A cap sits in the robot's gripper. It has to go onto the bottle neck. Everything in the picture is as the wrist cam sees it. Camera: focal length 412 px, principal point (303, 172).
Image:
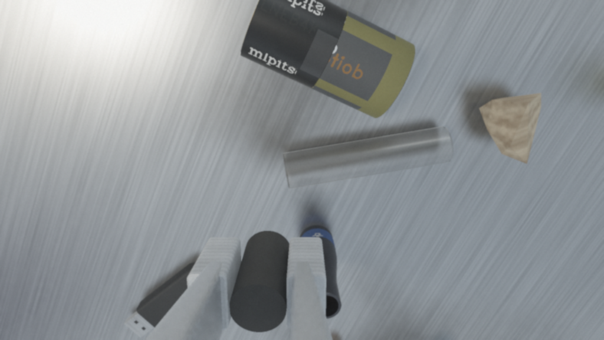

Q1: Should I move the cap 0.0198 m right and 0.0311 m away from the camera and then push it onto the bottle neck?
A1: Not yet. Tilt the cap's tail end 3 degrees right, pivoting on its leading end. Then make that move, and guide it straight on.
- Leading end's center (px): (268, 250)
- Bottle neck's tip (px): (325, 306)
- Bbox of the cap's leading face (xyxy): [245, 230, 291, 270]
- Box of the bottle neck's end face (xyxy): [310, 293, 341, 319]
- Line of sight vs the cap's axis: 31 degrees
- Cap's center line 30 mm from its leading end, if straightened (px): (264, 305)
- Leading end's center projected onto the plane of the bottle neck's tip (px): (269, 238)
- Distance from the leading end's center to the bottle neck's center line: 0.0369 m
